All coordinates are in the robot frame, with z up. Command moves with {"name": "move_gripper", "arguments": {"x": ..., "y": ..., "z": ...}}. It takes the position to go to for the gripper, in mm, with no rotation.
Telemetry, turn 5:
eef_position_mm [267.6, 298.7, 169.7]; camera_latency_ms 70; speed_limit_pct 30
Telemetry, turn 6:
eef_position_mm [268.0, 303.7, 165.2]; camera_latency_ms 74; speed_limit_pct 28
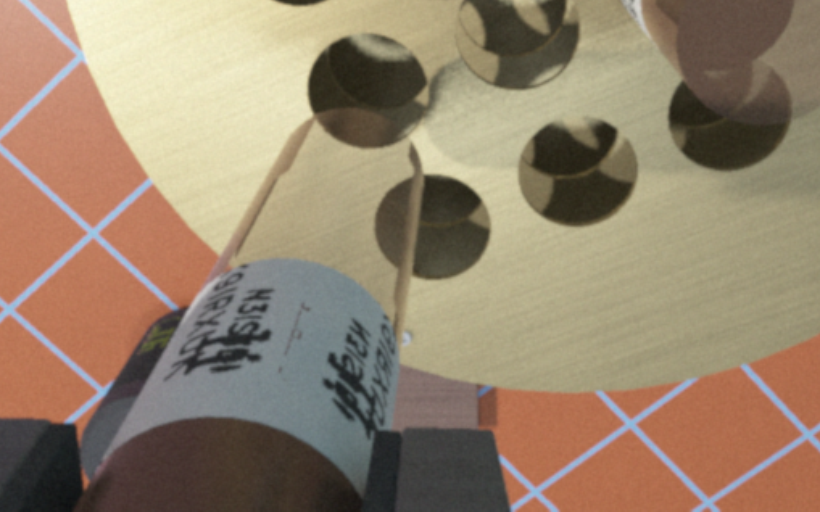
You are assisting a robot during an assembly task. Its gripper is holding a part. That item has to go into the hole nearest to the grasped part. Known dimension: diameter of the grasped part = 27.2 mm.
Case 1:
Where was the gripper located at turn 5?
[267.6, 298.7, 169.7]
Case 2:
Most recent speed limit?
28%
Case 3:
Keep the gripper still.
{"name": "move_gripper", "arguments": {"x": 268.0, "y": 303.7, "z": 165.2}}
